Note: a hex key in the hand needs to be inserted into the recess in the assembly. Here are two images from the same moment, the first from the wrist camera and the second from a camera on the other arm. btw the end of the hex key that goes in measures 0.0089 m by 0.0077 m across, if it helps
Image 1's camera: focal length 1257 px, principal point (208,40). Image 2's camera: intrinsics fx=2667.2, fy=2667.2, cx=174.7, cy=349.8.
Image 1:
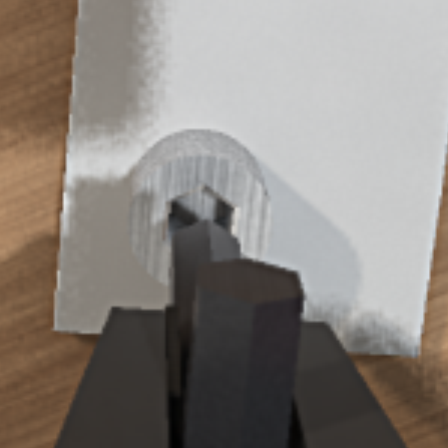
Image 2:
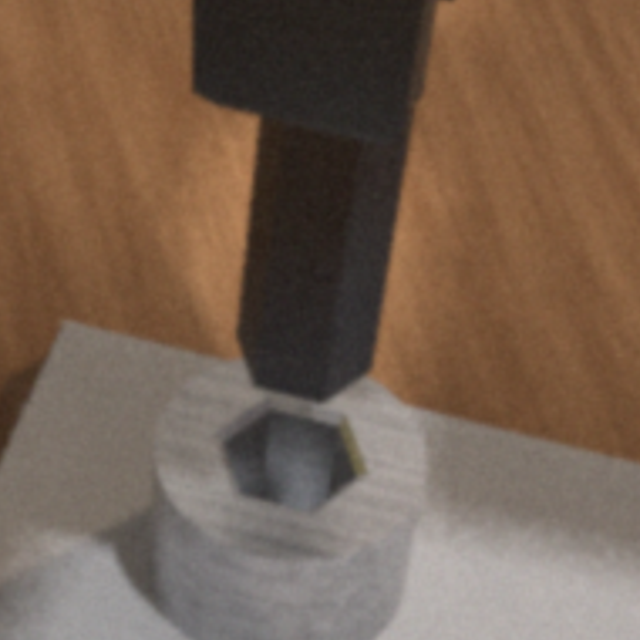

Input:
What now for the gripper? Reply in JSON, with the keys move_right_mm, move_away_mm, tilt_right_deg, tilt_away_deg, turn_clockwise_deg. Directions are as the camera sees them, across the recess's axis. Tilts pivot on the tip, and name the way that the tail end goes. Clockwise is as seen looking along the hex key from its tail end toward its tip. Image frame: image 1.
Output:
{"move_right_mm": -0.1, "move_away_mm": 0.0, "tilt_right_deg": 0, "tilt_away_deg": 0, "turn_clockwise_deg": 0}
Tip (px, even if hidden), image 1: (203,252)
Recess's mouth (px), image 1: (200,225)
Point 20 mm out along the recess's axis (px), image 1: (206,290)
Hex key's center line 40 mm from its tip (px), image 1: (221,427)
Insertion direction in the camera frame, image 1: [-0.04, -0.21, 0.98]
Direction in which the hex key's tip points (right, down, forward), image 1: [-0.04, -0.21, 0.98]
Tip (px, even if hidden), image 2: (302,358)
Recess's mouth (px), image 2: (290,453)
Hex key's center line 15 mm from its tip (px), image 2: (326,185)
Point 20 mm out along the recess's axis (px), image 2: (318,234)
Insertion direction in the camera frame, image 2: [-0.05, 0.68, 0.73]
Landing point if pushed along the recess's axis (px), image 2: (290,454)
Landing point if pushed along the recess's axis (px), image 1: (200,224)
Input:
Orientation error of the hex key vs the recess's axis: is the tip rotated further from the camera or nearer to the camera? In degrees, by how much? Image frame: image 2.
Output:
0°
